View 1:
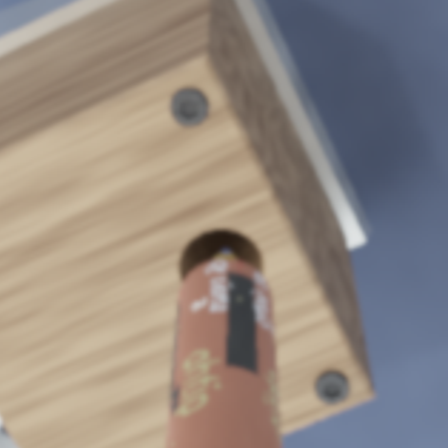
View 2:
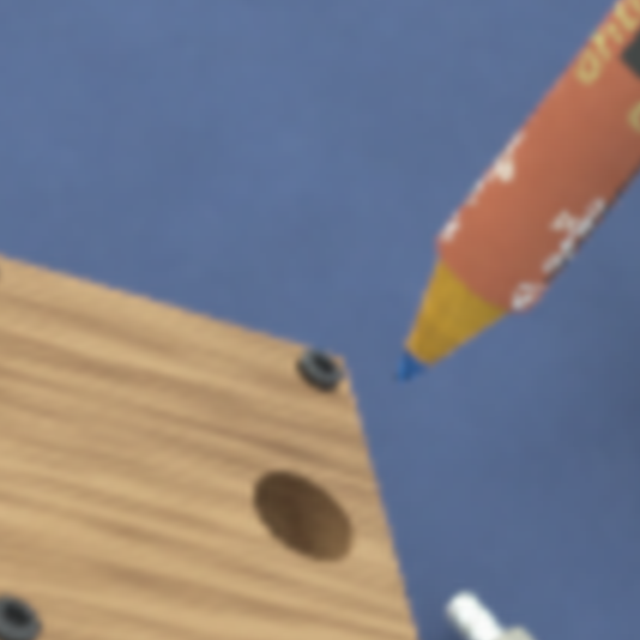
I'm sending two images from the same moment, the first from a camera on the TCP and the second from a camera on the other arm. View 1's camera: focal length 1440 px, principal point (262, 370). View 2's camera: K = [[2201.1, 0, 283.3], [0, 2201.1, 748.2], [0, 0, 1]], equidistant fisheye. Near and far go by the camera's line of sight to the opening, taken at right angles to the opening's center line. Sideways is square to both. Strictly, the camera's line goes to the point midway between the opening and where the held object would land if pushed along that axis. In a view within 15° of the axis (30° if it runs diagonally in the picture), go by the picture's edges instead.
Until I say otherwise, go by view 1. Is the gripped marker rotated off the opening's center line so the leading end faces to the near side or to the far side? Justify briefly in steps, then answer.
Leading end at (225, 254)
50 mm back along its center line: (224, 421)
If it were straight, that would be at (223, 434)
The difference has a component of 12.1 px to the near side
At about 7.73 px/mm, that's 12.1 / 7.73 = 1.6 mm
Its rear end leans asin(1.6 / 50) = 2° that way, so its leading end points to the far side
So: Far side

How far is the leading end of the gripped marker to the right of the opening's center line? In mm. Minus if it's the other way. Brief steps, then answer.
Leading end at (225, 254), opening at (221, 268)
Gap along the axis ≈ 16.4 mm
Pushed straight in, it lands at (226, 210)
Its miss has a component of 4.0 px right
Scale that way ≈ 6.5 px/mm
Offset = 4.0 / 6.5 = 0.6 mm
So: 0.6

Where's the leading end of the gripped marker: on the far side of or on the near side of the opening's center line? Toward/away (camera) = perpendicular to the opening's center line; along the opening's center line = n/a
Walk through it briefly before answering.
View 1: leading end at (225, 254), opening at (221, 268)
View 2: leading end at (400, 378), opening at (303, 515)
Let g be the gap along the axis, d the offset away from view 1's camera, and s the offset to the right in view 1
s ≈ 0.6 mm
In view 1 it looks -2.0 mm out along the axis: 0.41 g + 0.91 d = -2.0
In view 2 it looks 18.9 mm out along the axis: 0.81 g - 0.58 d + 0.1 s = 18.9
Solving: g = 16.4 mm, d = -9.6 mm
So: Near side
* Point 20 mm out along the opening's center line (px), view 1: (220, 325)
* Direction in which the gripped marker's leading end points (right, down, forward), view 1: [-0.02, -0.45, 0.90]
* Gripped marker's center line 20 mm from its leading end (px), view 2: (499, 253)
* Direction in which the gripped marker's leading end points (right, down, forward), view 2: [-0.50, 0.59, 0.63]
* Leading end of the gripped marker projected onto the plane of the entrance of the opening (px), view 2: (326, 472)

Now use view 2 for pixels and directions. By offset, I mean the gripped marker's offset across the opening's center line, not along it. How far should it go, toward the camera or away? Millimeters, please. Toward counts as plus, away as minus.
+9.5 mm
